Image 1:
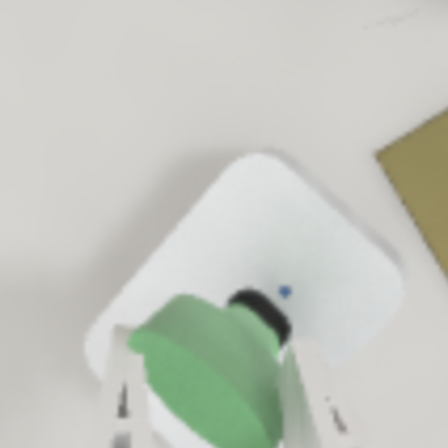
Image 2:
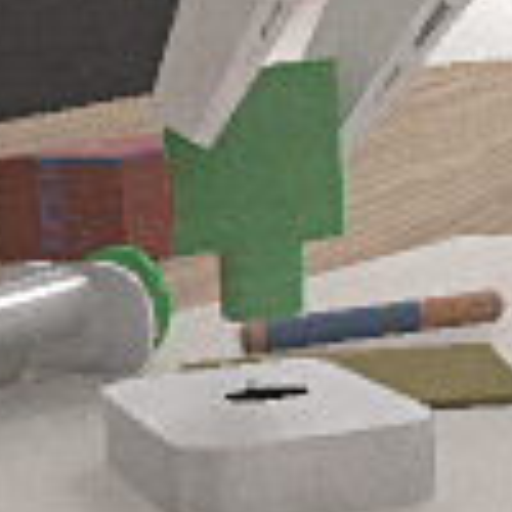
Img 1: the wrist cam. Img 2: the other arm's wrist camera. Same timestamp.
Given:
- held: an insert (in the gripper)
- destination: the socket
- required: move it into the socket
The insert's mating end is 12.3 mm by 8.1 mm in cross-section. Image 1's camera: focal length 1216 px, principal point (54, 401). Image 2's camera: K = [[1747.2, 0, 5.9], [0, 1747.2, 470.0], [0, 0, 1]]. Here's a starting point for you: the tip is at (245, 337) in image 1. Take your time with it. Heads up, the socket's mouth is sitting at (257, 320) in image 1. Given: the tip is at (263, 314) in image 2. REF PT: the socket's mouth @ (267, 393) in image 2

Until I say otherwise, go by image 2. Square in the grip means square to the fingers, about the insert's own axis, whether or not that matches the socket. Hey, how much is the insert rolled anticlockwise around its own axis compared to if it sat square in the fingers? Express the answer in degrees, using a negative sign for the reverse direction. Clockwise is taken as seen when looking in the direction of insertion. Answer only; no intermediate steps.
-34

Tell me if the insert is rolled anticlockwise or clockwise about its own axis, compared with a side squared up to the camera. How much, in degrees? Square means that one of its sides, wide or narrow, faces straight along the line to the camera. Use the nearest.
Can't tell exactly from this view: somewhere between 15° anticlockwise and 43° anticlockwise. I'd look again from closer, or from another side.

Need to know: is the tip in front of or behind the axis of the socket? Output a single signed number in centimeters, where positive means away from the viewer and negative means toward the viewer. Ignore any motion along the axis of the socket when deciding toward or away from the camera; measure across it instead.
-0.01

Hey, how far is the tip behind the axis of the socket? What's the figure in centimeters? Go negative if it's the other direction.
-0.01
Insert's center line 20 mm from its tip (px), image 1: (221, 369)
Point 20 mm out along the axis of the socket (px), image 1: (236, 349)
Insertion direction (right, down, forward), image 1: [0.32, -0.28, 0.90]
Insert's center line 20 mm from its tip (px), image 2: (255, 174)
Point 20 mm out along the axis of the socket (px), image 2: (259, 256)
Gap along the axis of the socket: 1.16 cm
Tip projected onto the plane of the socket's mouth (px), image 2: (267, 393)
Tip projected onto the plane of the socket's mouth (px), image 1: (257, 321)

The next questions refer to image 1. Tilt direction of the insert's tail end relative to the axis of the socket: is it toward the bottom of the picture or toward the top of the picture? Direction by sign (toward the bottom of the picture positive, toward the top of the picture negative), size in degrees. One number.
0
